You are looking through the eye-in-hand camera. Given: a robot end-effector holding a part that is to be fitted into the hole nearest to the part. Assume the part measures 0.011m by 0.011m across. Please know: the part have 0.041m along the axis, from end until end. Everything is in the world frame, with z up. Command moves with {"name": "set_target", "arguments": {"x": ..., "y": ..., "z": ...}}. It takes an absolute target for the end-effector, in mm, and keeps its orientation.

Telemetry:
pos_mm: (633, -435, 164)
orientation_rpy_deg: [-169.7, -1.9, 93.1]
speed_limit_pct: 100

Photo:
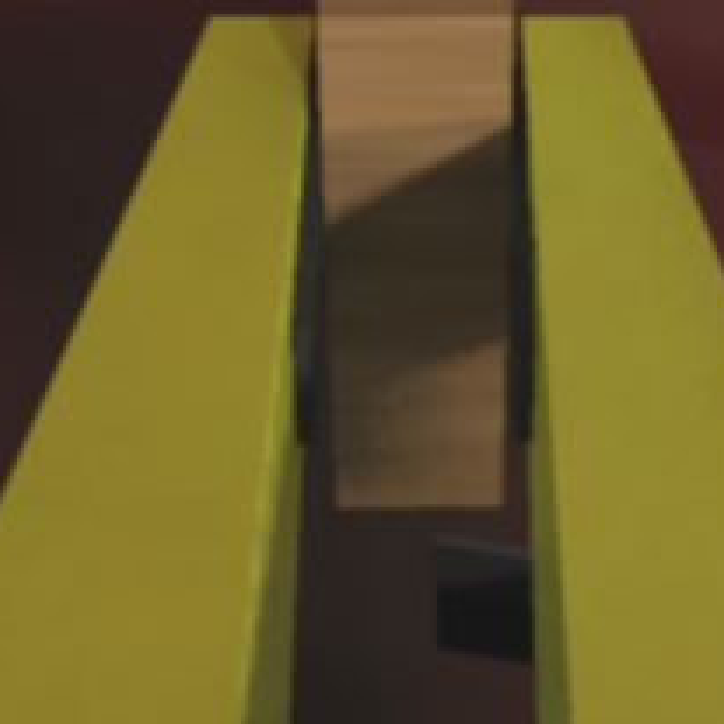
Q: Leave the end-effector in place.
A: {"name": "set_target", "arguments": {"x": 633, "y": -435, "z": 164}}
